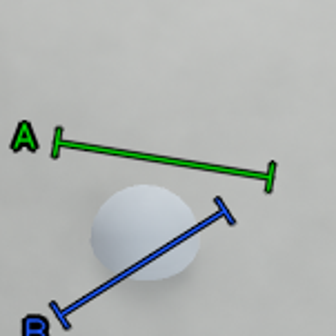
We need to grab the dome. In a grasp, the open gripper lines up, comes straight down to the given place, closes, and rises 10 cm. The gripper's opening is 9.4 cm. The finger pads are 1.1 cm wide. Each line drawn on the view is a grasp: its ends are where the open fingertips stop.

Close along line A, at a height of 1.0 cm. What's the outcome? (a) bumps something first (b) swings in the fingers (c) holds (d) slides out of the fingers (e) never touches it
e
